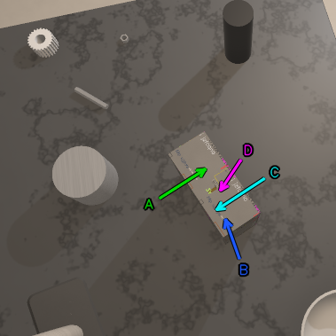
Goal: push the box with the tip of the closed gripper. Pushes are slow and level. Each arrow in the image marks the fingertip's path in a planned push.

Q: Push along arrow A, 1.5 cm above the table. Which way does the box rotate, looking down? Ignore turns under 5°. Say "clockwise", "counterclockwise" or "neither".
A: clockwise
